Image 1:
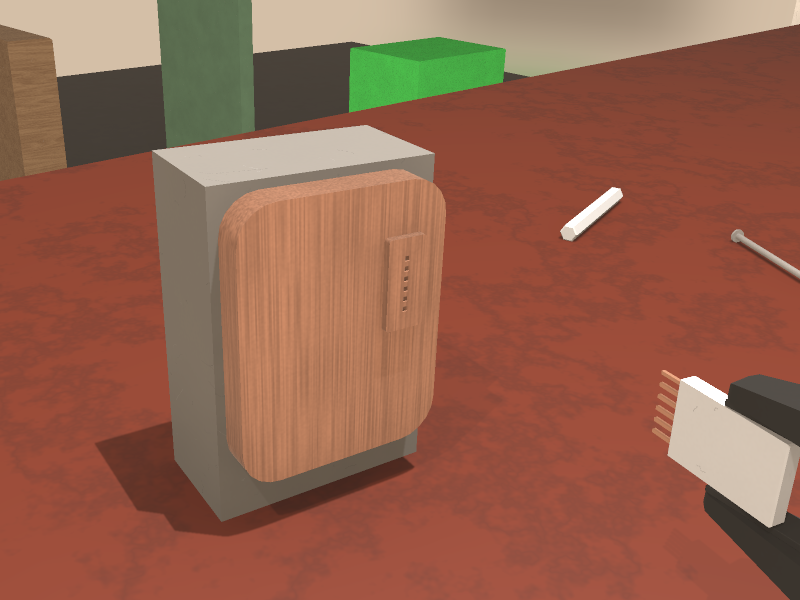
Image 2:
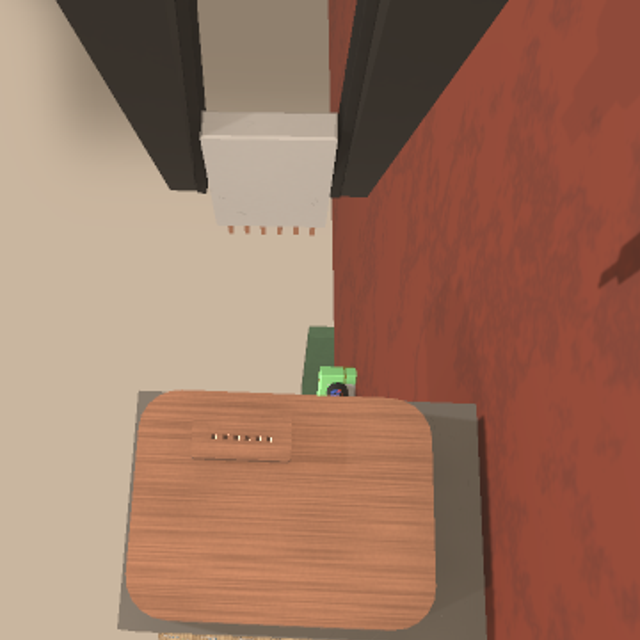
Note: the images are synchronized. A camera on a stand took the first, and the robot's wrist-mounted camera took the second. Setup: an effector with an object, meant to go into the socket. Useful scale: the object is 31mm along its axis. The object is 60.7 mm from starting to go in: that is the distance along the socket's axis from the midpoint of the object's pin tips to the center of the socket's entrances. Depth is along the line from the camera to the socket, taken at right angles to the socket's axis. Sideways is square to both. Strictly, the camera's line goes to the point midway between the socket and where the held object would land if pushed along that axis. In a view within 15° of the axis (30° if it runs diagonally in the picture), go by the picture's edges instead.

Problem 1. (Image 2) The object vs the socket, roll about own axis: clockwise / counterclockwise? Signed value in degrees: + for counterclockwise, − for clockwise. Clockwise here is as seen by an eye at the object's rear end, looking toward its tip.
0

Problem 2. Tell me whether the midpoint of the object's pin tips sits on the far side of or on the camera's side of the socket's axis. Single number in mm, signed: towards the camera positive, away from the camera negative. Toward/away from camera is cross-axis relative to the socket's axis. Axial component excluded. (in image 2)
-17.0

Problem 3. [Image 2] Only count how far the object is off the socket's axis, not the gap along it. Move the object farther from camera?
No

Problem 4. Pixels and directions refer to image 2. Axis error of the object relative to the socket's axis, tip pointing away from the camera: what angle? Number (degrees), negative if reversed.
7

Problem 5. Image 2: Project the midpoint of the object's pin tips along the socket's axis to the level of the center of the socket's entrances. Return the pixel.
(264, 368)

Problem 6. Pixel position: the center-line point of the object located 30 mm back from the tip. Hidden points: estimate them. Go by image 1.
(784, 483)

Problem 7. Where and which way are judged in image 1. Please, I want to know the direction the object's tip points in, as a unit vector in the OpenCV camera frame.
[-0.46, -0.36, 0.81]

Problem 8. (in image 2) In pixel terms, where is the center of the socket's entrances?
(241, 437)

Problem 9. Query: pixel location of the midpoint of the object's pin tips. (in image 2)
(271, 232)

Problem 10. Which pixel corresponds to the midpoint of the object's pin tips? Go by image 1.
(658, 401)

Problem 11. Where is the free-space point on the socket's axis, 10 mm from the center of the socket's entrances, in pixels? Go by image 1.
(431, 300)

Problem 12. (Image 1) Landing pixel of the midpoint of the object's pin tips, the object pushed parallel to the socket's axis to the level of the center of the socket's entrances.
(463, 287)

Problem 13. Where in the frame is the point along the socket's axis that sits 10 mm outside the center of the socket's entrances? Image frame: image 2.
(241, 425)

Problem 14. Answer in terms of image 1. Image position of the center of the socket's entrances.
(406, 284)

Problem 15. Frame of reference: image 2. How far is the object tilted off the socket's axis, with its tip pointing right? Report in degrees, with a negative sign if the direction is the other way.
2

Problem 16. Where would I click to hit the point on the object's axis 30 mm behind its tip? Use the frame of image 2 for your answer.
(269, 127)

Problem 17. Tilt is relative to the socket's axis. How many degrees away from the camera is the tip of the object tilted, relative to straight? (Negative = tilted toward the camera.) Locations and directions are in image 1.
7°
